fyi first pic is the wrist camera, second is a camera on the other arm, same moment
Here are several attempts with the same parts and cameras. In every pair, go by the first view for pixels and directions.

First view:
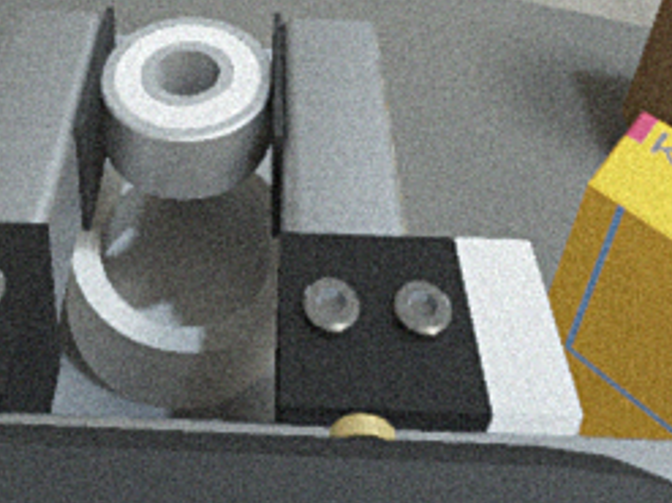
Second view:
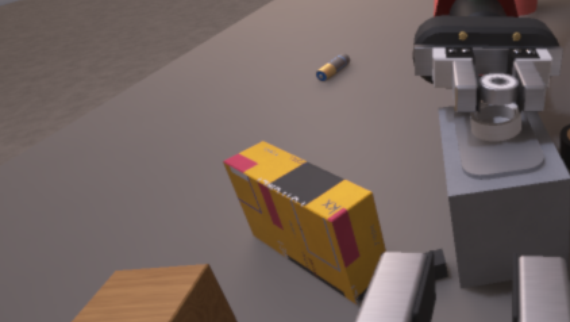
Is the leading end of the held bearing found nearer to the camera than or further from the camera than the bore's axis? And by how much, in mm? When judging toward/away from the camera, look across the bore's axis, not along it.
5.2 mm further

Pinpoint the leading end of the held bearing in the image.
[188, 129]

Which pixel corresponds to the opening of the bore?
[186, 237]

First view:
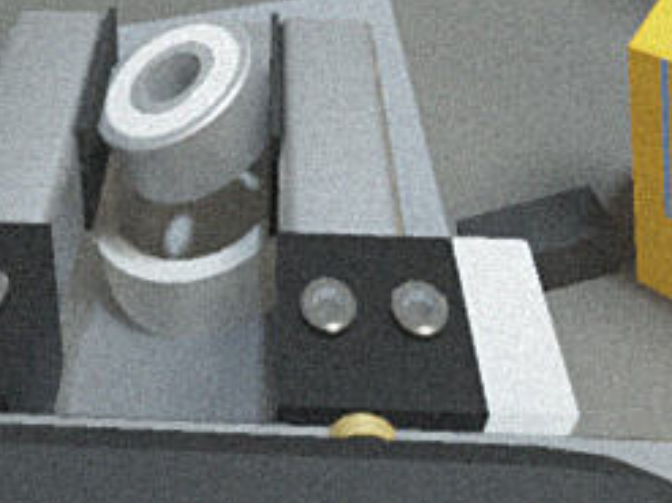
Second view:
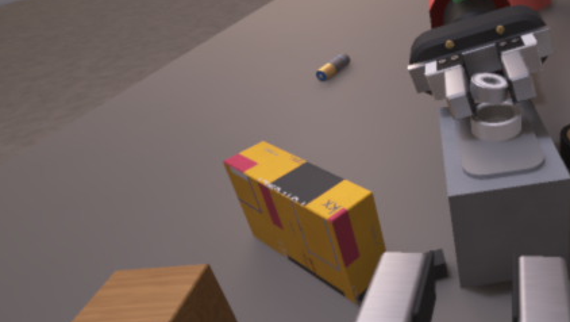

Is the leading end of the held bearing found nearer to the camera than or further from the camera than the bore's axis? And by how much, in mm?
2.8 mm nearer

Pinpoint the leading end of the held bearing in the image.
[201, 128]

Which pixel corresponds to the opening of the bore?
[194, 180]

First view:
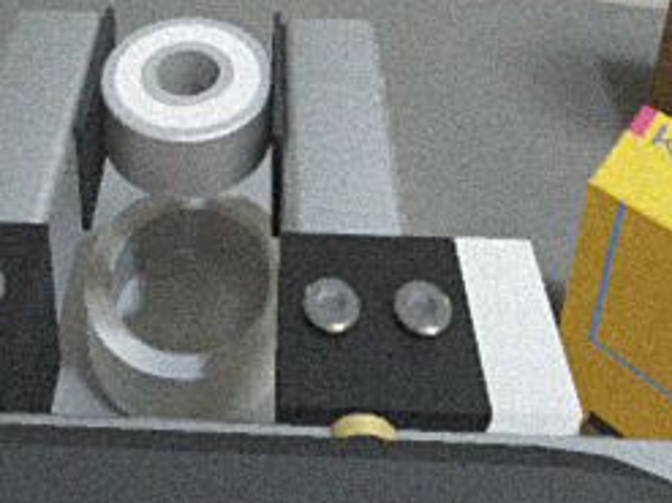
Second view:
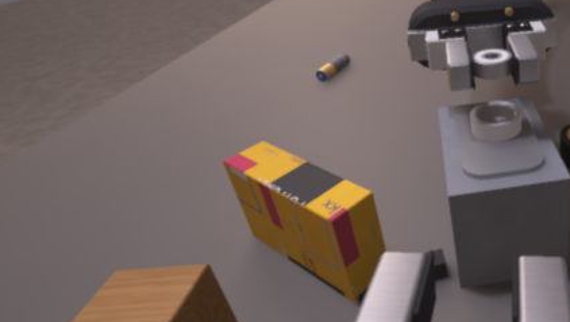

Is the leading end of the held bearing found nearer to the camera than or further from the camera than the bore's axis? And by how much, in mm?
0.0 mm

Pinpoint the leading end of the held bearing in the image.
[188, 129]

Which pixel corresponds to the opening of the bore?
[190, 271]
